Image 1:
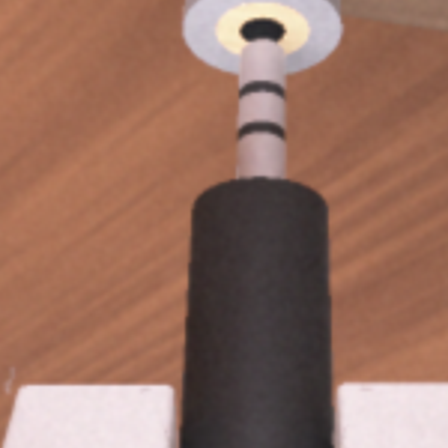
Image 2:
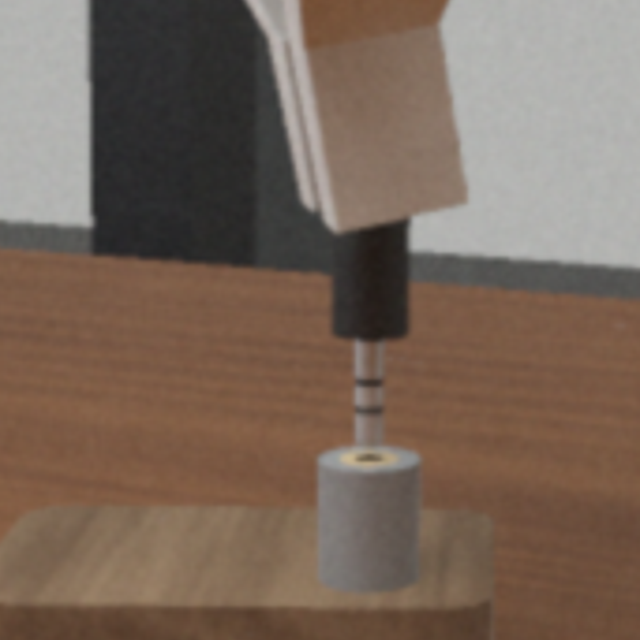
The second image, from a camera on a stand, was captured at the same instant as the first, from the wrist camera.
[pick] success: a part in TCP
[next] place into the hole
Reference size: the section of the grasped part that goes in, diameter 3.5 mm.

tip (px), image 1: (262, 48)
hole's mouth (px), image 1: (262, 31)
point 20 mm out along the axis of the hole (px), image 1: (261, 269)
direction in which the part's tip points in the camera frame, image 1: [-0.01, -0.74, 0.67]
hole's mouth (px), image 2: (369, 458)
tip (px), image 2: (369, 445)
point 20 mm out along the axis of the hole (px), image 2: (369, 298)
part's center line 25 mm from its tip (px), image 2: (370, 244)
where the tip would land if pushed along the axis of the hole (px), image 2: (369, 458)
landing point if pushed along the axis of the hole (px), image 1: (262, 31)
